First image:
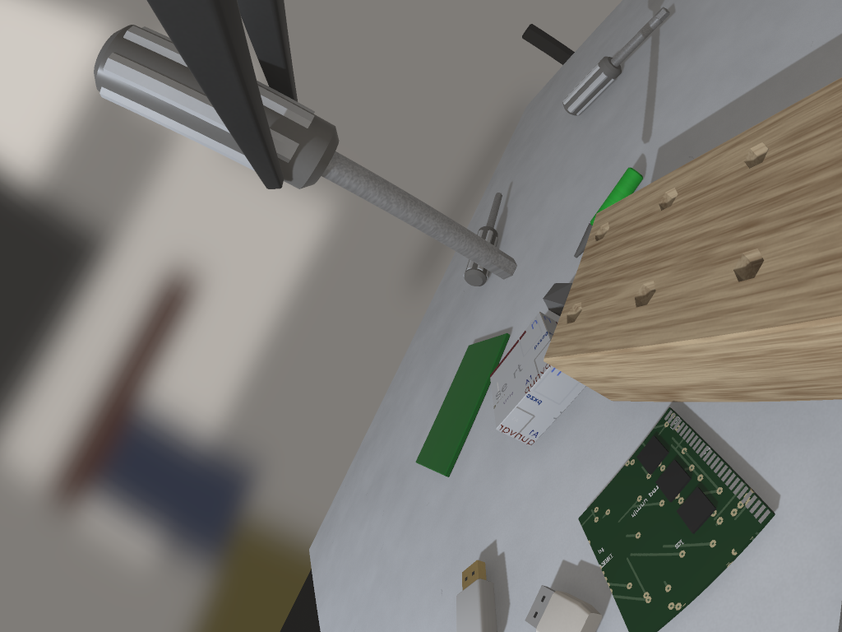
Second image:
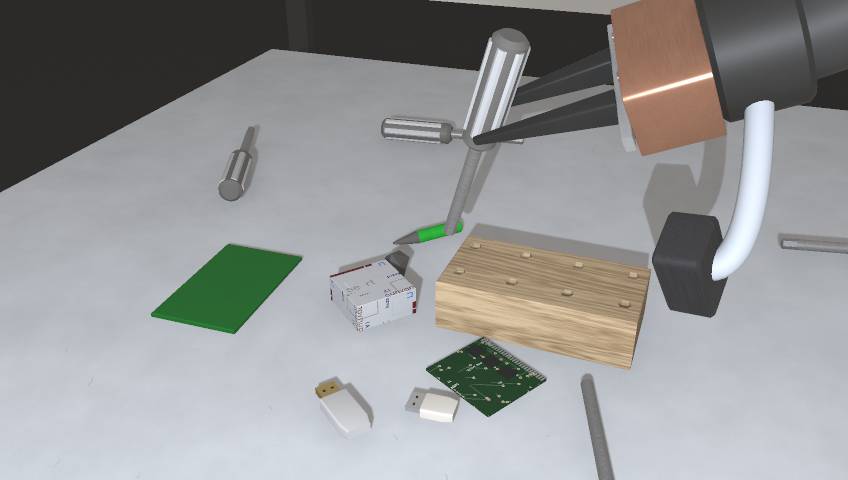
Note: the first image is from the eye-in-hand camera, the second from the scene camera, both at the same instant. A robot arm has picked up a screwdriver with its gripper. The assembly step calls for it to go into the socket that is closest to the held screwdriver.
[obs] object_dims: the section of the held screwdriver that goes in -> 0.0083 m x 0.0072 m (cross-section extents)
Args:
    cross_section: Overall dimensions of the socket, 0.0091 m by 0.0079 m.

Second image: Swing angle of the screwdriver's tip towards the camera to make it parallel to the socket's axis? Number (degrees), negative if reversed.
13
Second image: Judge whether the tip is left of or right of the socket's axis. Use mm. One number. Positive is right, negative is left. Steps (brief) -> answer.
Tip at [449, 232], socket at [458, 271]
Gap along the axis ≈ 25.3 mm
Pushed straight in, it lands at [448, 264]
Its miss has a component of 10.1 px left
Scale that way ≈ 1.49 px/mm
Offset = 10.1 / 1.49 = 6.8 mm
=> -6.8
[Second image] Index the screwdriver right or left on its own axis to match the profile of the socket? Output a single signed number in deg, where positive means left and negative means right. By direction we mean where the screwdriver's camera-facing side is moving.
15
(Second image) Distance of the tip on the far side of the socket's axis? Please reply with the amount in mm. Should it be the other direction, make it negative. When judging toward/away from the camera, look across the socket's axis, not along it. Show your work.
The second image: tip at [449, 232], socket at [458, 271]
The first image: tip at [509, 269], socket at [574, 313]
Let g be the gap along the axis, d the offset away from the second image's camera, and s the offset to the right in the second image
s ≈ -6.8 mm
In the second image it looks 25.5 mm out along the axis: 0.85 g + 0.53 d = 25.5
In the first image it looks -0.8 mm across the axis (down is positive): -0.72 d - 0.7 s = -0.8
Solving: g = 25.2 mm, d = 7.7 mm
=> 7.7
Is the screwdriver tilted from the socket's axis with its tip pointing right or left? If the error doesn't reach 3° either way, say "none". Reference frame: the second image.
Left
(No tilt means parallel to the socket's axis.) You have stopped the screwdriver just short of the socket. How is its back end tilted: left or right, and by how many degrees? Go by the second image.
Right, 13°
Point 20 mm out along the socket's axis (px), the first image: [528, 284]
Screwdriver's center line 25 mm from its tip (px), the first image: [455, 236]
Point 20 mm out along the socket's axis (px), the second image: [459, 245]
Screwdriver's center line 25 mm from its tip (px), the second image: [458, 203]
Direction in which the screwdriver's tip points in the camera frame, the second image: [-0.21, 0.72, 0.66]
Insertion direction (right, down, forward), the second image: [0.00, 0.87, 0.49]
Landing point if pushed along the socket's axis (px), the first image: [565, 304]
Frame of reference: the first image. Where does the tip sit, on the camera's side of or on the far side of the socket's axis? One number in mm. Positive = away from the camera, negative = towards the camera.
10.2
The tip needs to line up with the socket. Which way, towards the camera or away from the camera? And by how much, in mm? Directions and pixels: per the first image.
10.2 mm towards
